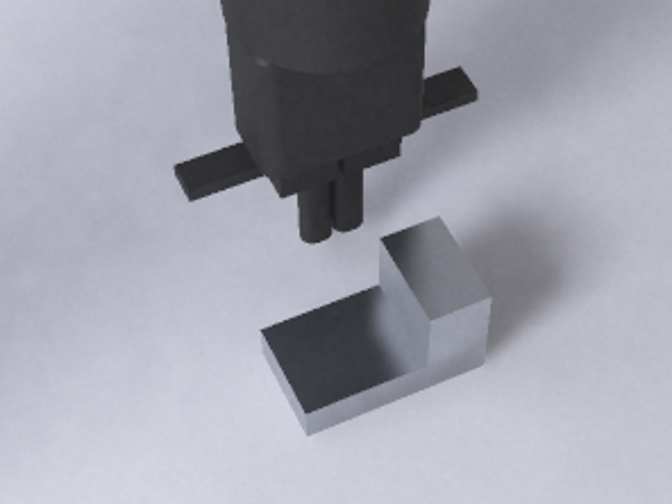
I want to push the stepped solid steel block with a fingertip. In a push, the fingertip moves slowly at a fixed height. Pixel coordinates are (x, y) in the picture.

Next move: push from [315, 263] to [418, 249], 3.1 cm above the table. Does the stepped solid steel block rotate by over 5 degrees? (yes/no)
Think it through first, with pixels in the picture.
In the picture, it goes mostly right.
The center of mass is at [395, 326]. Projected to the push's height, it's at [396, 302].
The push's line passes above the center of mass.
Pushing right, above the center of mass, turns it clockwise.
Answer: yes
